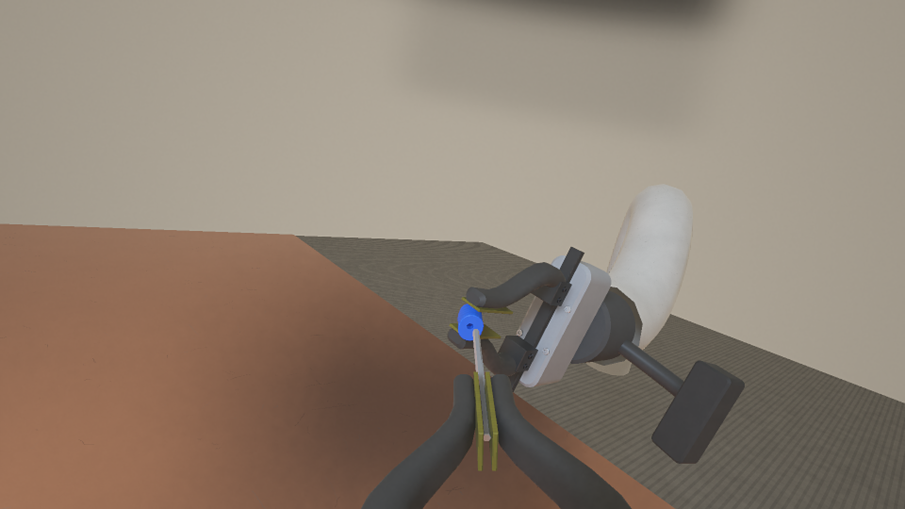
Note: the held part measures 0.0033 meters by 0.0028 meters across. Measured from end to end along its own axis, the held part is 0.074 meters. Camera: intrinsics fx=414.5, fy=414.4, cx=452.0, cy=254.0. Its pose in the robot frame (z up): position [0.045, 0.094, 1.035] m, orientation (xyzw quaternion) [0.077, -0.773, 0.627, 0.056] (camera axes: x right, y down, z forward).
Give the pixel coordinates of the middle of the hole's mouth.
(470, 326)
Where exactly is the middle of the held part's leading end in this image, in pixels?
(475, 331)
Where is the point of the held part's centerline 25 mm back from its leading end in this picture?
(478, 357)
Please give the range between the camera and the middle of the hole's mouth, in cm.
22.6 cm
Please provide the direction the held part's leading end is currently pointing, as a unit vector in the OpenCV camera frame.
[0.01, -0.29, 0.96]
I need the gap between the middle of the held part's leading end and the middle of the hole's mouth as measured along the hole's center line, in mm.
15
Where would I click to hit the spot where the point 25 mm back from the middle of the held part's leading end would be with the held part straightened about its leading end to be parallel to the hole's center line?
(478, 357)
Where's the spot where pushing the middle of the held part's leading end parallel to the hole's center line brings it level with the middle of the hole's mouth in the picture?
(474, 318)
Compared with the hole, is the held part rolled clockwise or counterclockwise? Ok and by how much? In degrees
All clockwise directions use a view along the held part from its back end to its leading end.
Can't tell exactly from this view: somewhere between 6° counterclockwise and 48° counterclockwise. A closer look or another angle would help.
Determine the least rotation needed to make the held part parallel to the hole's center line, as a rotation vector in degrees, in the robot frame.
[0, 0, 0]
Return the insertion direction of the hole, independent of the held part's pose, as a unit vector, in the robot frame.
[0.06, -1.00, 0.08]
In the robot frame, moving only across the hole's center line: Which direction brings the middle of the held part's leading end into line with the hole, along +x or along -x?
+x
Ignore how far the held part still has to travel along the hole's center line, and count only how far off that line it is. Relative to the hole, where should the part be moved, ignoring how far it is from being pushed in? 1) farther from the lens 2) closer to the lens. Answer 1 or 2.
1
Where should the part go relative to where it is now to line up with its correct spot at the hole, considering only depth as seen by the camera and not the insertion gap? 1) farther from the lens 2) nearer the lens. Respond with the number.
1
